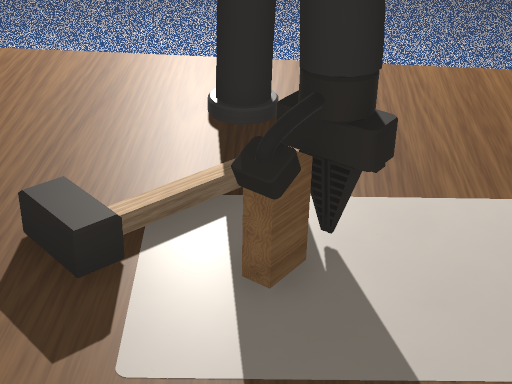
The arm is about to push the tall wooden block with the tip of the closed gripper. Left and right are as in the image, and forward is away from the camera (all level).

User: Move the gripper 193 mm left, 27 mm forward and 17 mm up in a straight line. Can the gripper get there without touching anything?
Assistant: No.
